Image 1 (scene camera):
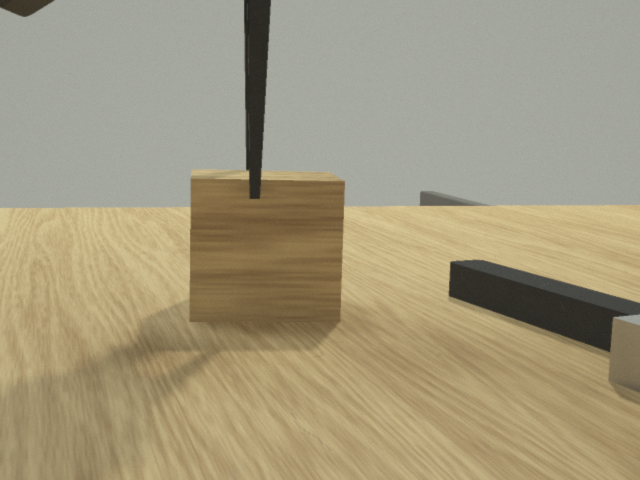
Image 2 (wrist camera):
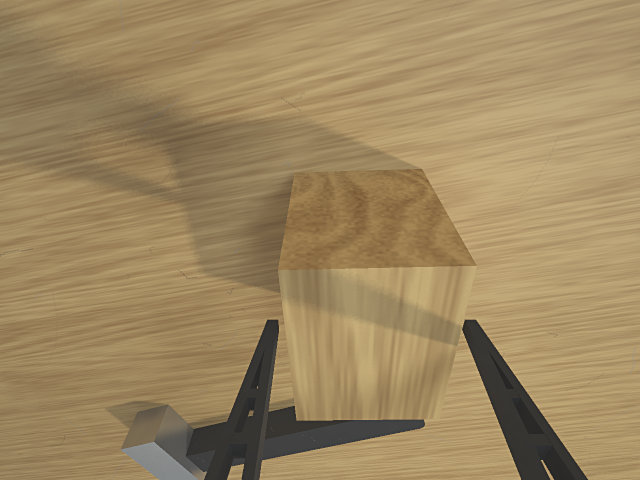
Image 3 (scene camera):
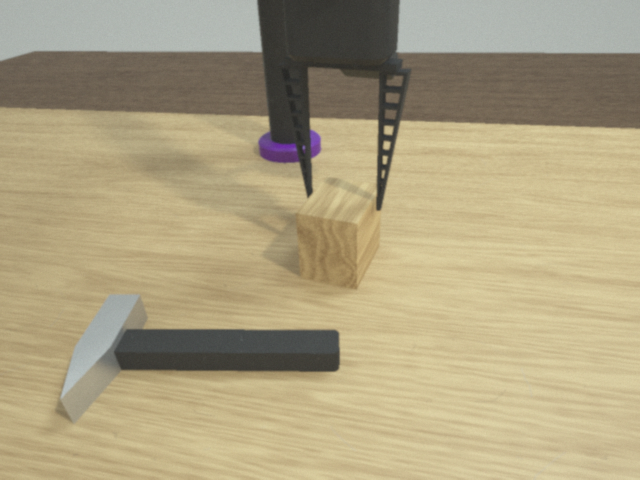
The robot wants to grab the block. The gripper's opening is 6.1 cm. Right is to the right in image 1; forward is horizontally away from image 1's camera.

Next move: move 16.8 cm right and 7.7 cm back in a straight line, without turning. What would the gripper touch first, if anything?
The block
